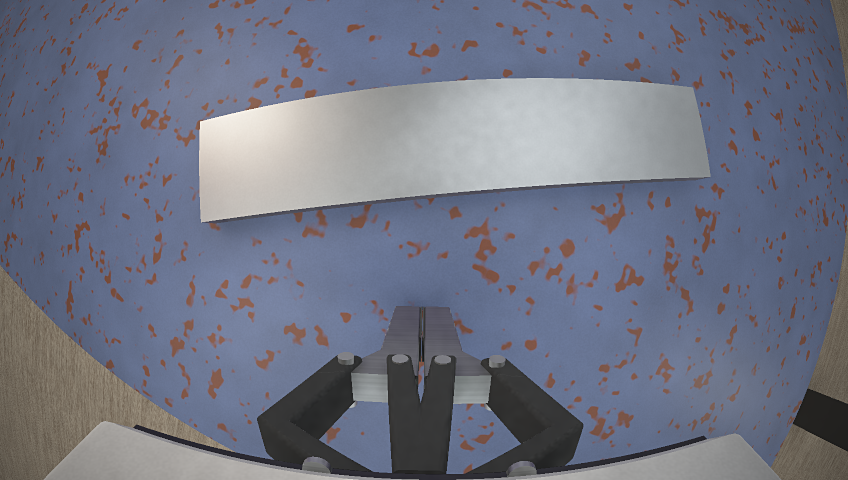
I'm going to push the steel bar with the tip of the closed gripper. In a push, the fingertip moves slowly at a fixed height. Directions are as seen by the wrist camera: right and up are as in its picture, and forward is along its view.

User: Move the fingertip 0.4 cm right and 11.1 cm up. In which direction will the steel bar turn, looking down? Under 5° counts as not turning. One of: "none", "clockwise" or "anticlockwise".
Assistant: clockwise

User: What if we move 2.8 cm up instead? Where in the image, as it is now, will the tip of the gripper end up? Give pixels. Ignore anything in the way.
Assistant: (422, 245)
